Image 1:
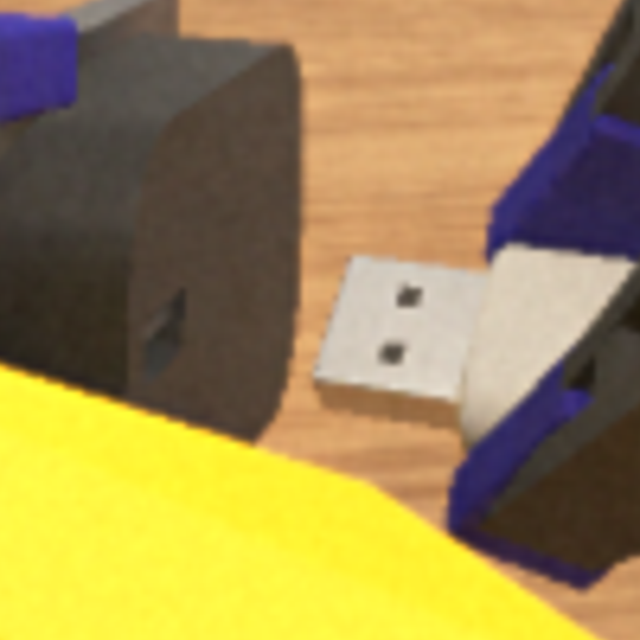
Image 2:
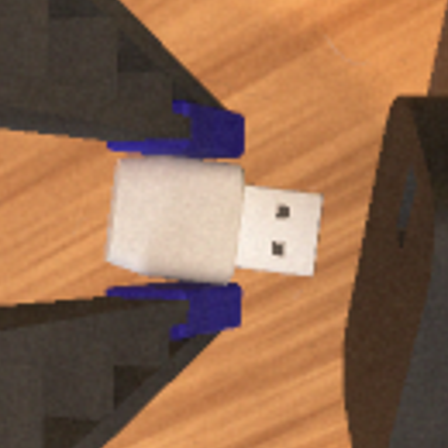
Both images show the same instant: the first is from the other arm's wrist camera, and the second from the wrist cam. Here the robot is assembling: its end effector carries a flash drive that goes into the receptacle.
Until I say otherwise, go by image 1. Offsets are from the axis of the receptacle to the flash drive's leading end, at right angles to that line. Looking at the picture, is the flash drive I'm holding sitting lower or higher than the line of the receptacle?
higher

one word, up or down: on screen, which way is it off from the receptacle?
up

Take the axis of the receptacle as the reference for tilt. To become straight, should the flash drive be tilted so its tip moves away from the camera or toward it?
It should be tilted so its tip moves toward the camera.

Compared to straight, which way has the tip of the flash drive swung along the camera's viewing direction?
Away from the camera

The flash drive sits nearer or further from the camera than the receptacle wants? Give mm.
Further, 5 mm.
